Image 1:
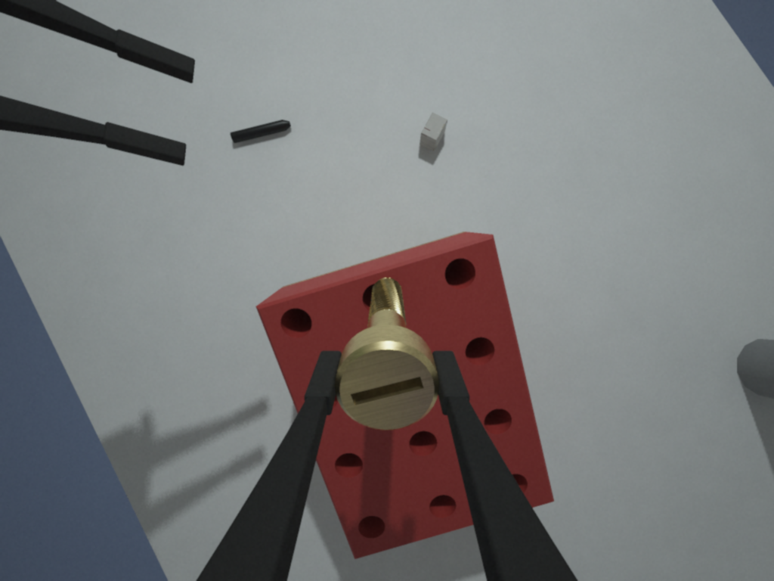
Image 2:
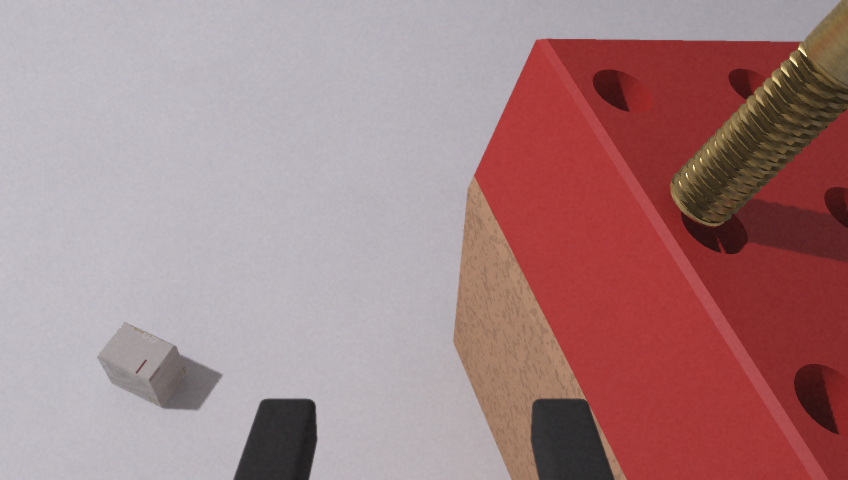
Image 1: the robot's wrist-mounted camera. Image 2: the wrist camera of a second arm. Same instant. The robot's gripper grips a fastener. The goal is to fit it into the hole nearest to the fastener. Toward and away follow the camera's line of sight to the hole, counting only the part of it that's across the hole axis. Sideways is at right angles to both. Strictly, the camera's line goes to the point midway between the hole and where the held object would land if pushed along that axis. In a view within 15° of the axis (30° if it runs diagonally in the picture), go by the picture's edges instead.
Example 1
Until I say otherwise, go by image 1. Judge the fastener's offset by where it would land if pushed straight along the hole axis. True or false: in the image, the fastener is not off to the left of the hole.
True
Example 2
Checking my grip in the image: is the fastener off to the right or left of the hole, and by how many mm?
Right, 4.8 mm
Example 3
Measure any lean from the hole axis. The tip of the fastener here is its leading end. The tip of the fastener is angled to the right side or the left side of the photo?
It is angled to the right side.
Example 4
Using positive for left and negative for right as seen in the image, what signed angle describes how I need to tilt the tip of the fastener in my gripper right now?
3°
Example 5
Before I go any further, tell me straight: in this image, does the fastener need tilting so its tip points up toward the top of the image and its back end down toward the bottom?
No
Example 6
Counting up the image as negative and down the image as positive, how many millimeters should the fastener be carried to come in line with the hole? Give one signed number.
+4.4 mm
